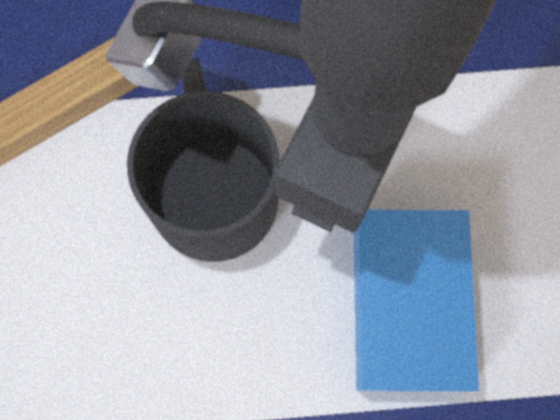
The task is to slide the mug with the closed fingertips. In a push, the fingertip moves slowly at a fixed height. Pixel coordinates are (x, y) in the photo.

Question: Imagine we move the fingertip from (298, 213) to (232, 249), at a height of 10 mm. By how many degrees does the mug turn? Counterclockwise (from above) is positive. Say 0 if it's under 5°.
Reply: -41
